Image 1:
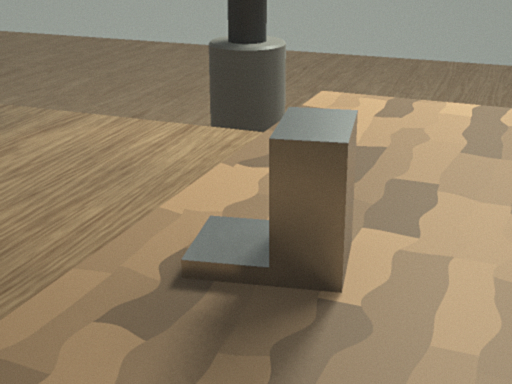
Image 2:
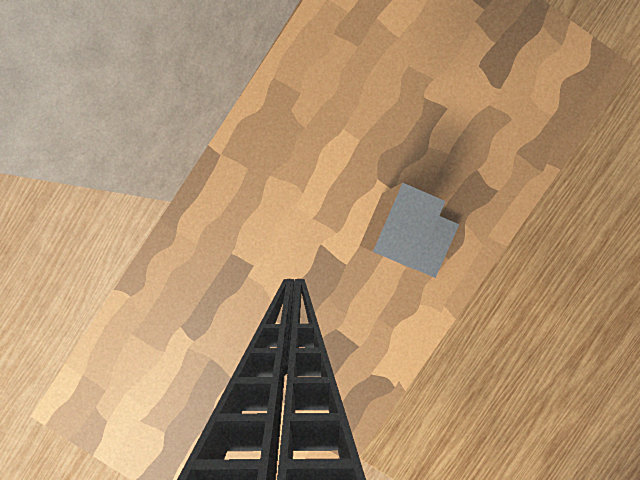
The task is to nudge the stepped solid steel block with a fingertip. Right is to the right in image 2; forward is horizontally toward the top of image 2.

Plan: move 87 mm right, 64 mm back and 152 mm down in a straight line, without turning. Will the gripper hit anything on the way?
No.
